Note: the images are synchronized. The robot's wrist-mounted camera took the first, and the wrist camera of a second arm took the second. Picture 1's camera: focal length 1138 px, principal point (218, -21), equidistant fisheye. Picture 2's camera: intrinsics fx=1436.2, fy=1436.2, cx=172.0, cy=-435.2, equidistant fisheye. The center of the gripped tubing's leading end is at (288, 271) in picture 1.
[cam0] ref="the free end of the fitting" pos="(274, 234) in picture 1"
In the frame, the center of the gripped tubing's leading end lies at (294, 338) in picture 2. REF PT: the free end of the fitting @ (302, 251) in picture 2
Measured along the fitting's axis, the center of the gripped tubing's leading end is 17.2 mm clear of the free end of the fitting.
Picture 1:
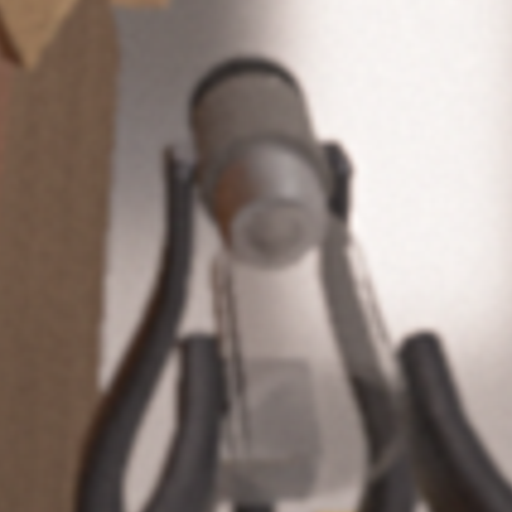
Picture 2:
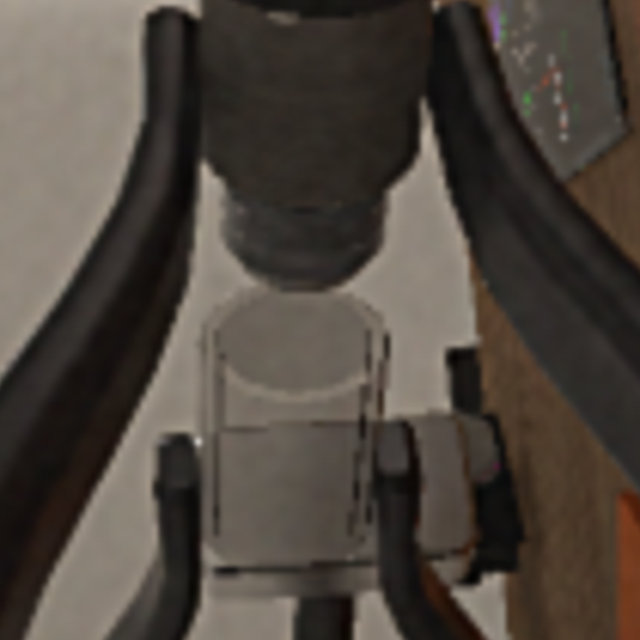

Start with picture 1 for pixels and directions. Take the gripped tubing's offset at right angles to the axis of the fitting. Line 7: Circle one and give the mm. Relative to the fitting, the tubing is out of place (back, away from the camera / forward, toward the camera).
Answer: Forward, toward the camera, 4 mm

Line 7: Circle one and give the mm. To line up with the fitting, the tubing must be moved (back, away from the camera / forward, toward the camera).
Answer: Back, away from the camera, 4 mm
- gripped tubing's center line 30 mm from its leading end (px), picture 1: (317, 415)
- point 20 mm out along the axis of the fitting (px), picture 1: (291, 310)
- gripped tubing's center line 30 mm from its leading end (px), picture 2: (285, 503)
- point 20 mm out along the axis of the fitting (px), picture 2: (293, 383)
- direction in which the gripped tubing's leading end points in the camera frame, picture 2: [-0.01, -0.98, -0.22]
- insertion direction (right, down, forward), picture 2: [0.00, -0.97, -0.23]
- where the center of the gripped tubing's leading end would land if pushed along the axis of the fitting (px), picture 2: (301, 224)
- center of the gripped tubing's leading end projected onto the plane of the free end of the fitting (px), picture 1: (274, 208)
